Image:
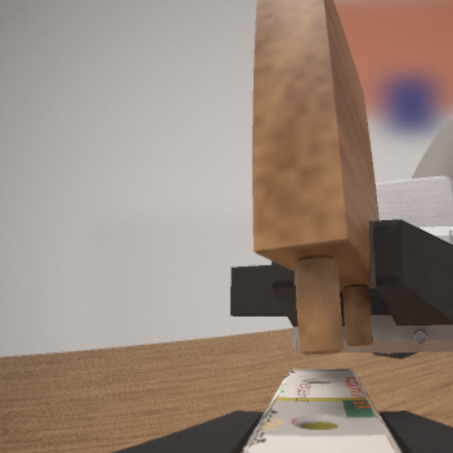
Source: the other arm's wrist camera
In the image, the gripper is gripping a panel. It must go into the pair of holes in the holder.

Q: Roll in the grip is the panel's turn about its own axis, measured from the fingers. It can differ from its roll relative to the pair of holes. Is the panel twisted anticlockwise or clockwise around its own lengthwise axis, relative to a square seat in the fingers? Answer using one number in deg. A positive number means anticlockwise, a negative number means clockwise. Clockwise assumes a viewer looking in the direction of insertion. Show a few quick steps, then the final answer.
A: Across its tip, its midline runs from [329, 349] to [361, 347]
Square in the fingers, that would run from [329, 349] to [361, 347]
So it's rolled about 0°
Final answer: 0
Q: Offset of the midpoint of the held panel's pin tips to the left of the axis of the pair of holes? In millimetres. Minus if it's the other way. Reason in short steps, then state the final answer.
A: Tip at [345, 348], pair of holes at [319, 396]
Gap along the axis ≈ 9.9 mm
Pushed straight in, it lands at [344, 394]
Its miss has a component of 25.1 px to the right
Scale that way ≈ 4.74 px/mm
Offset = 25.1 / 4.74 = 5.3 mm
Final answer: -5.3
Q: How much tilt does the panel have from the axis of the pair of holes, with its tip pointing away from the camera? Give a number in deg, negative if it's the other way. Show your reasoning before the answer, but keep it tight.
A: If it were straight, the panel would be seen about 85° from end-on
It's seen about 88° from end-on
Its rear end leans 88 - 85 = 3° further from the camera, so its tip points nearer to the camera
Final answer: -3
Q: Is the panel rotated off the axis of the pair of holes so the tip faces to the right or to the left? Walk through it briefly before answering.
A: Tip at [345, 348]
50 mm back along its center line: [329, 134]
If it were straight, that would be at [343, 127]
The difference has a component of 13.8 px to the left
At about 4.25 px/mm, that's 13.8 / 4.25 = 3.2 mm
Its rear end leans asin(3.2 / 50) = 4° that way, so its tip points to the right
Final answer: Right
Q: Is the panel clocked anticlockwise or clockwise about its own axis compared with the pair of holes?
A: Clockwise
